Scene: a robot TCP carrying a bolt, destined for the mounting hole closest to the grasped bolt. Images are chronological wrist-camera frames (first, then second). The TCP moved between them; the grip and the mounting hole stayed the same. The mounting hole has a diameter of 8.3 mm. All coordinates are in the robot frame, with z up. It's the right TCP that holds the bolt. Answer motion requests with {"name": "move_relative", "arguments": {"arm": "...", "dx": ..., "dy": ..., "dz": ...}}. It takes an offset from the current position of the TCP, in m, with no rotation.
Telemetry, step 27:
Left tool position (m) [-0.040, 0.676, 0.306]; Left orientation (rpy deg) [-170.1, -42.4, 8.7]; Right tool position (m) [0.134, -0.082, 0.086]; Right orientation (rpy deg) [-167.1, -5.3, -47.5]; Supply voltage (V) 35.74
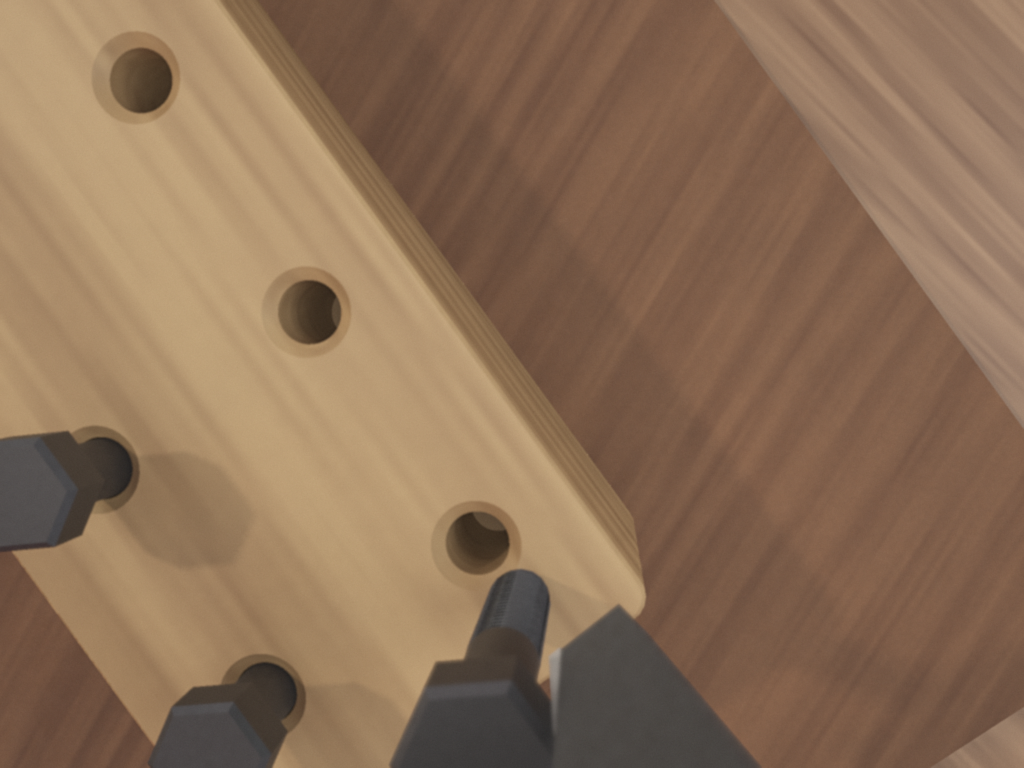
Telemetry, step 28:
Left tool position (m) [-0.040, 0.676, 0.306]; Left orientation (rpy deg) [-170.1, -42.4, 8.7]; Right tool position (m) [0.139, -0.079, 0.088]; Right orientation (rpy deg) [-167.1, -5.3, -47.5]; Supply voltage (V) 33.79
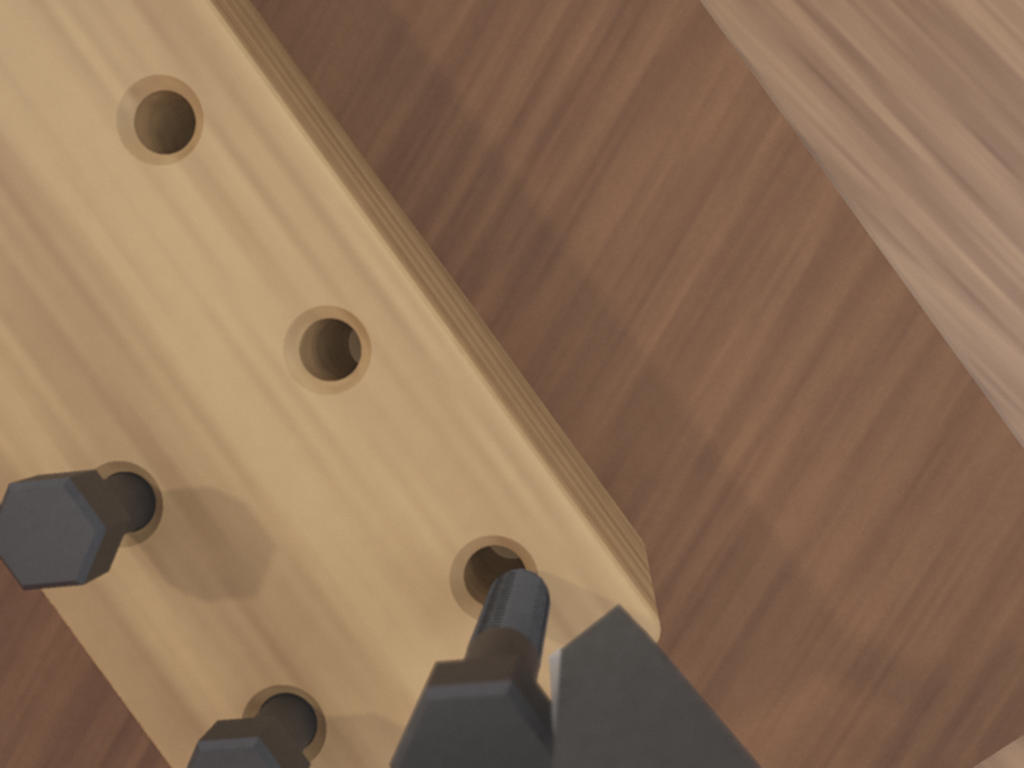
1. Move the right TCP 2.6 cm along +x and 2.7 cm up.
{"name": "move_relative", "arguments": {"arm": "right", "dx": 0.026, "dy": 0.000, "dz": 0.027}}
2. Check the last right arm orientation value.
[-167.1, -5.3, -47.5]
